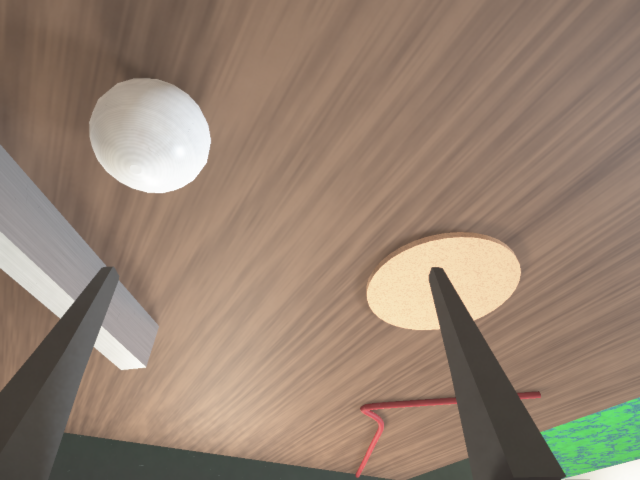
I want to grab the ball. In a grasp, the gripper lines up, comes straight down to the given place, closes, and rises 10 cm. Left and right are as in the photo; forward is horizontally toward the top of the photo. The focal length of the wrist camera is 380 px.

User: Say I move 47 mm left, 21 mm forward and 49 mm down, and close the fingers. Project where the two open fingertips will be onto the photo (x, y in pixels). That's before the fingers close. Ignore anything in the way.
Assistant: [14, 134] and [287, 138]

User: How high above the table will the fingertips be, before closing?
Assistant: 23 mm

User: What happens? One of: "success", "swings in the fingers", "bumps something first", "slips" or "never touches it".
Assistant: success

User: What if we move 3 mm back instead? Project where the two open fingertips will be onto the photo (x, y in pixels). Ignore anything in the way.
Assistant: [121, 277] and [429, 277]

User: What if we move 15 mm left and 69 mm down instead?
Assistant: [137, 152] and [362, 154]

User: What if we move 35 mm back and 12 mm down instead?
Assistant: [160, 303] and [405, 303]

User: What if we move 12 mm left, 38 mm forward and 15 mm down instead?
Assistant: [39, 140] and [404, 145]
